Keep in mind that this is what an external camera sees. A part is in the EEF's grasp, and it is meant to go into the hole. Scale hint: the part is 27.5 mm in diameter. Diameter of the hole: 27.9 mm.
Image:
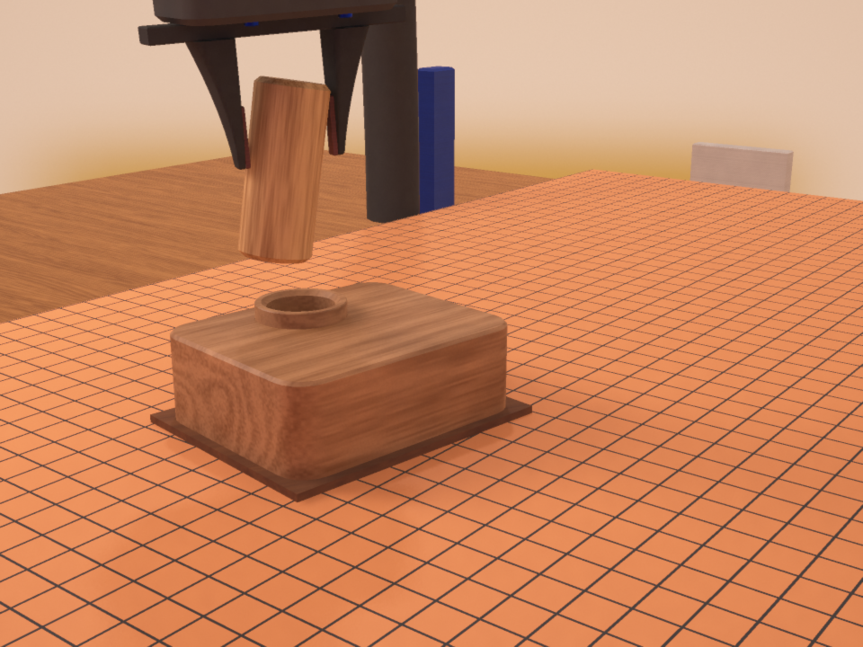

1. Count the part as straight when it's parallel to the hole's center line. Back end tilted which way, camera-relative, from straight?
Away from the camera.

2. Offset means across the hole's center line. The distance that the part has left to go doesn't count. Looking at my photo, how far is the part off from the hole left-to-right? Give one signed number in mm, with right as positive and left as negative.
-9 mm

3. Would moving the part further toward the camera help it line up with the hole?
No

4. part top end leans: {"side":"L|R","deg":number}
{"side":"R","deg":8}

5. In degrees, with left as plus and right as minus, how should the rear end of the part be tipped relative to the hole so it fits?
+8°
